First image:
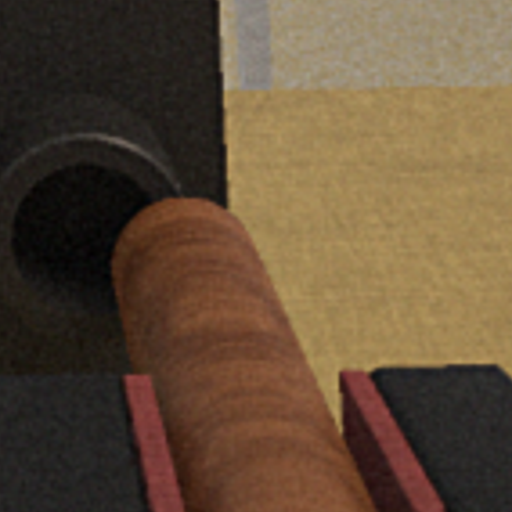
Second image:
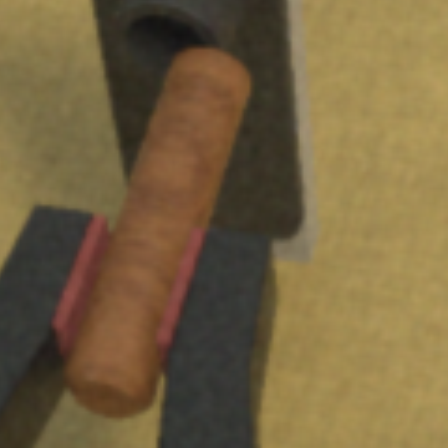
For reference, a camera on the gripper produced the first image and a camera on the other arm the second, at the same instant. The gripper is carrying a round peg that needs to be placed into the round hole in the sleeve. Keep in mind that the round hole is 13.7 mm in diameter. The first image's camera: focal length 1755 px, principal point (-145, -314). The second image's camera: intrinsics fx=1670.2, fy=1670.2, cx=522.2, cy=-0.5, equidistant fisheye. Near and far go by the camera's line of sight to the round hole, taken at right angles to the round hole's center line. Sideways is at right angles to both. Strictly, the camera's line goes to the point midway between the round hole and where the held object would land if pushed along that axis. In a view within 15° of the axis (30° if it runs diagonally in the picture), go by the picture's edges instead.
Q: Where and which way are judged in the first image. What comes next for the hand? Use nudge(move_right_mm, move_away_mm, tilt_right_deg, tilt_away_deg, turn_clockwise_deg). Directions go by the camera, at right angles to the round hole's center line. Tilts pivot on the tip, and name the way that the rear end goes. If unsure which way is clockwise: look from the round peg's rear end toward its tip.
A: nudge(-7.6, -3.4, 1, -3, 0)
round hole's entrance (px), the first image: (87, 240)
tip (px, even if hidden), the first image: (183, 261)
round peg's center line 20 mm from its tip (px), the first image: (215, 358)
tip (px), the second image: (213, 68)
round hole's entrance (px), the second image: (166, 47)
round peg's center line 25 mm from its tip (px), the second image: (172, 190)
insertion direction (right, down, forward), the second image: [0.12, -0.65, 0.75]
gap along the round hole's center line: 2.1 mm
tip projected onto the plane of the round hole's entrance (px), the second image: (216, 59)
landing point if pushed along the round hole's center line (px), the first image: (180, 254)

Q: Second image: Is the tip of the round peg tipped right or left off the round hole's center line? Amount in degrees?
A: 1° left
